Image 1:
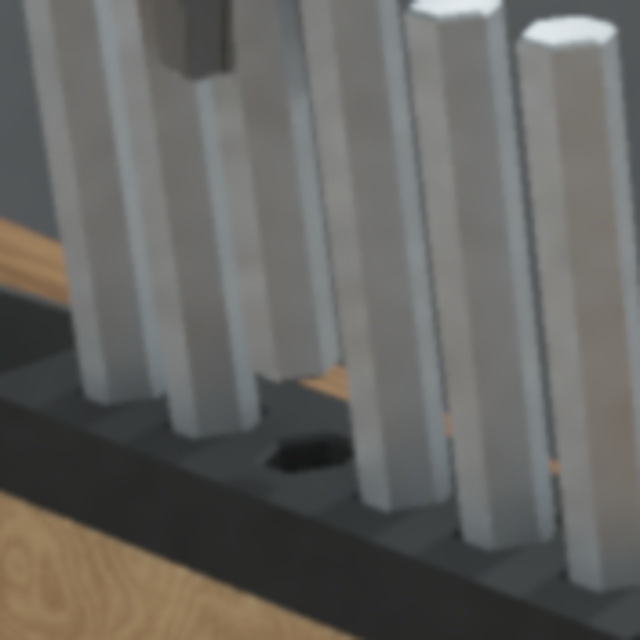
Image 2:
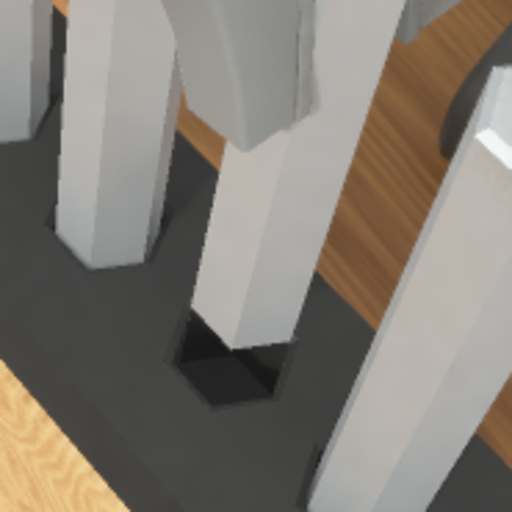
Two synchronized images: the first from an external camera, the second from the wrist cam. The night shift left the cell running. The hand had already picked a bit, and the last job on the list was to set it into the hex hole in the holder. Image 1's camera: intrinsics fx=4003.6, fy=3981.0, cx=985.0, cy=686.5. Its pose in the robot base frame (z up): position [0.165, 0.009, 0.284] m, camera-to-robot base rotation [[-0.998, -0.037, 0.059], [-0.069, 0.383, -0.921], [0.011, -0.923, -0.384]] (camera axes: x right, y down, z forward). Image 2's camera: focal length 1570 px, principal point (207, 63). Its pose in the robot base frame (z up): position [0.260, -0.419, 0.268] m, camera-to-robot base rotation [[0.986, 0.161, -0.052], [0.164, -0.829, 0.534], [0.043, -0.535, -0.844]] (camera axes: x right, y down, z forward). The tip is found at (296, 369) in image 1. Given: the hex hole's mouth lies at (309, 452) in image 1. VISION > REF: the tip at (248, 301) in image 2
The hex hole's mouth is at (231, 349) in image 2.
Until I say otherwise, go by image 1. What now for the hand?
It's lined up and straight, so slide it straight in.
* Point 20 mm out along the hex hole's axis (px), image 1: (284, 267)
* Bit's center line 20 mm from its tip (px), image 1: (271, 181)
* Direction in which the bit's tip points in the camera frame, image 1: [0.05, 0.90, 0.44]
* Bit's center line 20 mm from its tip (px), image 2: (286, 163)
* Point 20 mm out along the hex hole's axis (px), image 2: (265, 227)
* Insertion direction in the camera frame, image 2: [-0.11, 0.58, 0.81]
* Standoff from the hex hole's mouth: 9 mm
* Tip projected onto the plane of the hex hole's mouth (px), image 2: (234, 352)
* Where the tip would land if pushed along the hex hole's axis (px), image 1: (307, 451)
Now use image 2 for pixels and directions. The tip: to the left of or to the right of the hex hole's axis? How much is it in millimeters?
0 mm
